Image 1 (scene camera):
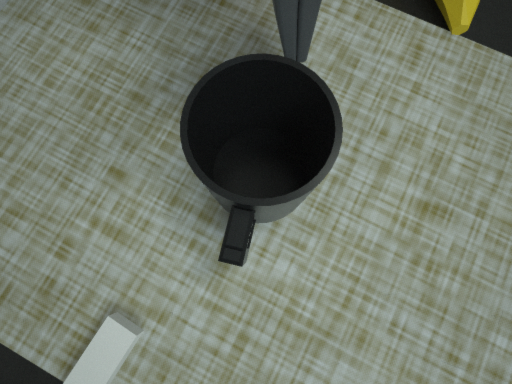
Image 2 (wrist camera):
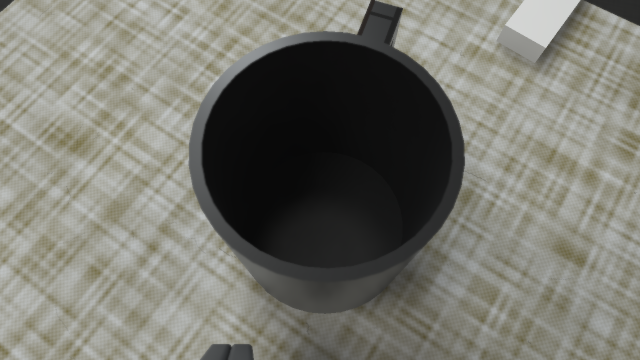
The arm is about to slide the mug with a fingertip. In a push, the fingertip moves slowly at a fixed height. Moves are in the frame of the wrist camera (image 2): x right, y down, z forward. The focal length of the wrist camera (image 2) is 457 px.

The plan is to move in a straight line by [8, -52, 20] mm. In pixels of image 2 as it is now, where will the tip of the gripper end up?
[265, 180]

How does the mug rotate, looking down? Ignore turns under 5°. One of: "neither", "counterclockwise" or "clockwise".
clockwise
